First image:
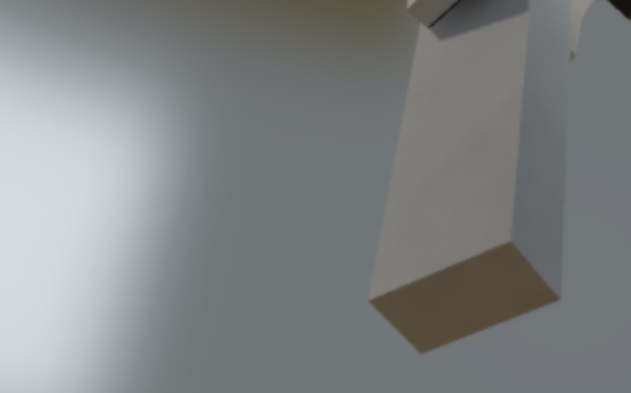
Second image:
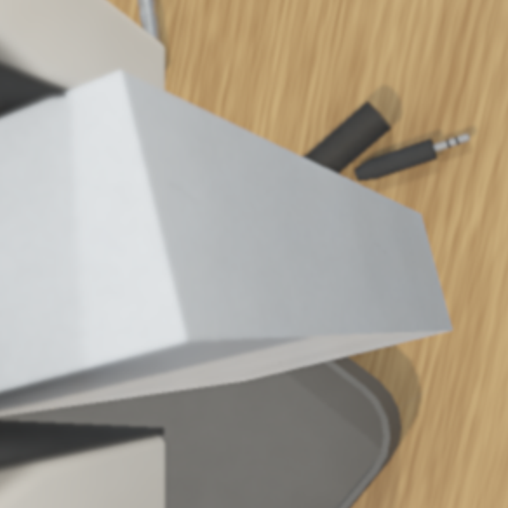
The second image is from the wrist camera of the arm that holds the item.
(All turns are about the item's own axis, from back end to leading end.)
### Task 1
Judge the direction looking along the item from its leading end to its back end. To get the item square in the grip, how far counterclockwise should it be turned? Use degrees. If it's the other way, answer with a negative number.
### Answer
14.4
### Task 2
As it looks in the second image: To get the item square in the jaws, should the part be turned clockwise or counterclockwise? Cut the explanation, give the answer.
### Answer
Clockwise
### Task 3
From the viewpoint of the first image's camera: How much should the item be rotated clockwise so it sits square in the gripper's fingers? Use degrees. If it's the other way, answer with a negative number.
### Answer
-14.4
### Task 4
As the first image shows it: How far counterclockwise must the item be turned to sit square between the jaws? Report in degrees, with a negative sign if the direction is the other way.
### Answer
14.4
